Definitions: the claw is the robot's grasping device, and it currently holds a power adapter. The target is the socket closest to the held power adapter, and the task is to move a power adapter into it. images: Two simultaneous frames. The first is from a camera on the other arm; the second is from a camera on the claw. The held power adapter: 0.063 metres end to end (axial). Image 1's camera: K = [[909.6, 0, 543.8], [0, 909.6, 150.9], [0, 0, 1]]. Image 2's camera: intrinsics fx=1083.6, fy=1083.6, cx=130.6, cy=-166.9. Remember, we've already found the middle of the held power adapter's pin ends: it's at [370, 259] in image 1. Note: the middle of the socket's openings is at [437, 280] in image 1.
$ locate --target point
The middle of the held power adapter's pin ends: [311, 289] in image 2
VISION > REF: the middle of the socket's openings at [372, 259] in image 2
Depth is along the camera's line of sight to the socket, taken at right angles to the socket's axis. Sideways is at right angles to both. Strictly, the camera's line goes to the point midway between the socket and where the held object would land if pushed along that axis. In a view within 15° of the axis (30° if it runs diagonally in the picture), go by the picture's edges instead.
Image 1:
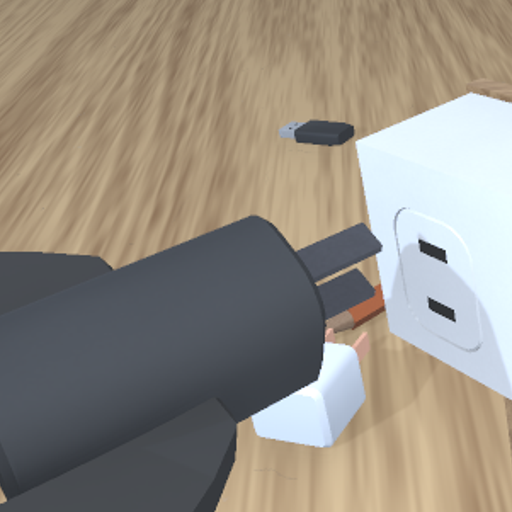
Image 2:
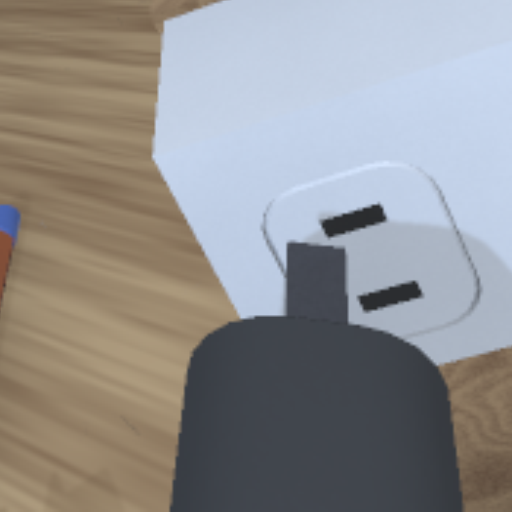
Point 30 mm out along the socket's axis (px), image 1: [298, 361]
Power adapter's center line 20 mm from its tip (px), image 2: [311, 453]
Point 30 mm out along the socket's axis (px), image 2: [412, 491]
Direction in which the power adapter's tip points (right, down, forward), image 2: [0.15, -0.41, 0.90]
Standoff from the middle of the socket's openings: 0.96 cm
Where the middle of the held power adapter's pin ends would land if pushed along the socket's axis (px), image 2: [305, 228]
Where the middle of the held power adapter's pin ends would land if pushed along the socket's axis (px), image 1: [411, 237]
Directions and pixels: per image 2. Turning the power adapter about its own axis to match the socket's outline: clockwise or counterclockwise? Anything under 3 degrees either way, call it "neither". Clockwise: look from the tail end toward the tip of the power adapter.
Counterclockwise
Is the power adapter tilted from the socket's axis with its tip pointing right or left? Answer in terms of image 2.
Right
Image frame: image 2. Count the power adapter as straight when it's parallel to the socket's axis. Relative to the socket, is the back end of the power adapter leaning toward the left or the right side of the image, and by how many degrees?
Toward the left side, 5 degrees
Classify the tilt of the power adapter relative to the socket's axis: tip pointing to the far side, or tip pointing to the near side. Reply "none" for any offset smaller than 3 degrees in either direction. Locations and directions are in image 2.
none
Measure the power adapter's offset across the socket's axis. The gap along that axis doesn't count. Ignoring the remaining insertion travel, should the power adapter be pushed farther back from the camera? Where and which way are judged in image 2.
Yes.
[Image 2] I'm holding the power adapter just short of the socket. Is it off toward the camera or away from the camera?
It's off toward the camera.
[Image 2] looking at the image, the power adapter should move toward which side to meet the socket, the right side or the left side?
the right side
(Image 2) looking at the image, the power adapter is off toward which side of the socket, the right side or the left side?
the left side
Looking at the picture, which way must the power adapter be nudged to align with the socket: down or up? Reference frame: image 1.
Down
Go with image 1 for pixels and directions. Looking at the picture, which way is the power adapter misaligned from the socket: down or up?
Up
